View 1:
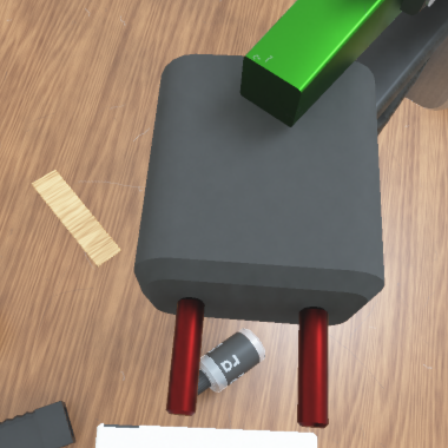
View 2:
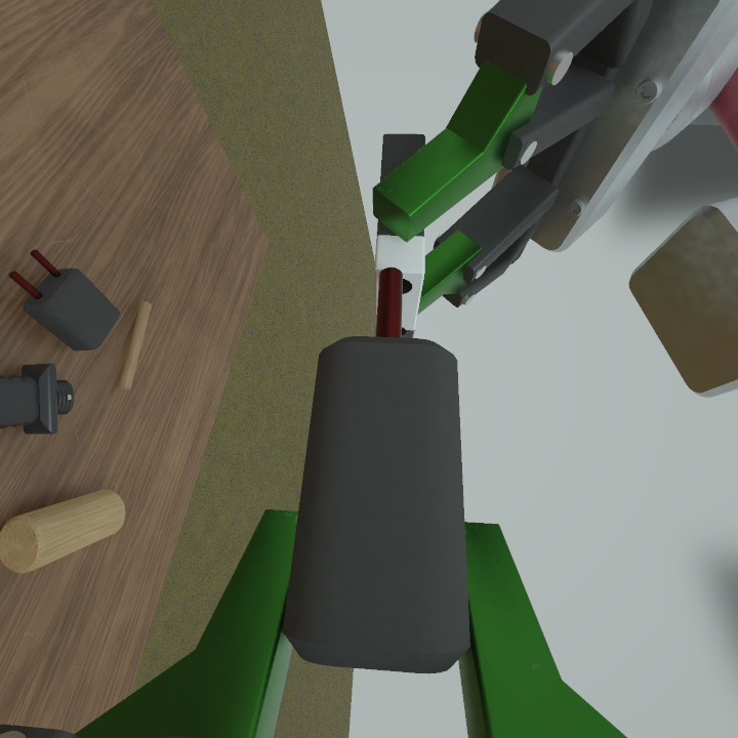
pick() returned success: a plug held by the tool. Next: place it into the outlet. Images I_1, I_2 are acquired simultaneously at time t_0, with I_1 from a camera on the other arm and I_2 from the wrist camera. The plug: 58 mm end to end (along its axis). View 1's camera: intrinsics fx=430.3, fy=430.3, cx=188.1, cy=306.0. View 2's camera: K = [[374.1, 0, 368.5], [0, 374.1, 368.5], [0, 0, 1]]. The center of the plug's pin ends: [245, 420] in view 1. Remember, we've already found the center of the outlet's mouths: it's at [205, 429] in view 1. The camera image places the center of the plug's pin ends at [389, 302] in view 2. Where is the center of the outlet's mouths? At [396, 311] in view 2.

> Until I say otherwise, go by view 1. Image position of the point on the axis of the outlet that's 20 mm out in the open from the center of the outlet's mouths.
[209, 295]

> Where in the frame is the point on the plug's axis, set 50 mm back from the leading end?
[260, 133]

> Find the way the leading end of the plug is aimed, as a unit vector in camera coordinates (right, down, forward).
[-0.09, 0.95, -0.30]

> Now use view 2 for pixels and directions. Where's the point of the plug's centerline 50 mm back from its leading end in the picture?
[378, 573]

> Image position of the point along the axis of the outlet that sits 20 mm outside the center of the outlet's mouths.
[393, 395]

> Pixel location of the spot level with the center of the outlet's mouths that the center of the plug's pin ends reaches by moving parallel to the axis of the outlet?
[390, 296]

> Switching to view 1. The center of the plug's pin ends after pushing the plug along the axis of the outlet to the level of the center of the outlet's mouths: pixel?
[245, 431]

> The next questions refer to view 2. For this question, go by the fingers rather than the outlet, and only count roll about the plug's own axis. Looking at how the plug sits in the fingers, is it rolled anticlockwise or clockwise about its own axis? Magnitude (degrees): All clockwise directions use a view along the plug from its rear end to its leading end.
0.0°

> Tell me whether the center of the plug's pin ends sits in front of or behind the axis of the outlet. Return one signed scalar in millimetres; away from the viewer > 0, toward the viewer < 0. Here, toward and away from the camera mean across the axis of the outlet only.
-5.8

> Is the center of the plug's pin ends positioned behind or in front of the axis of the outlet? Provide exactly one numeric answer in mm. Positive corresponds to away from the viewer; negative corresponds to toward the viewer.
-5.8

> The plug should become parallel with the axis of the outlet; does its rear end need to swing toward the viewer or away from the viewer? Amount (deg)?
away, 2.9°

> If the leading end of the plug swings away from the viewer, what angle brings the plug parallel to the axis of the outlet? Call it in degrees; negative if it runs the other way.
-2.9

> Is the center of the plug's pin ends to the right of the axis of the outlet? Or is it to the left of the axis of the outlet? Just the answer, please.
left

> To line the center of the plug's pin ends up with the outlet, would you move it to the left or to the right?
right
